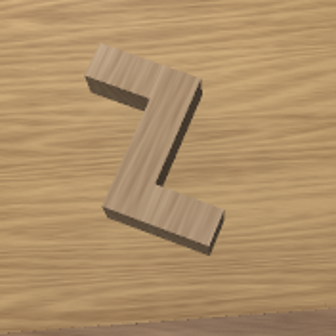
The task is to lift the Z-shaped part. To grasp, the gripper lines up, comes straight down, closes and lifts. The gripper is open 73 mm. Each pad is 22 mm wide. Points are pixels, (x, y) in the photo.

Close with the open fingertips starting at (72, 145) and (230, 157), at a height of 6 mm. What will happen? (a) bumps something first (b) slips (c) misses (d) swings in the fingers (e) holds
e
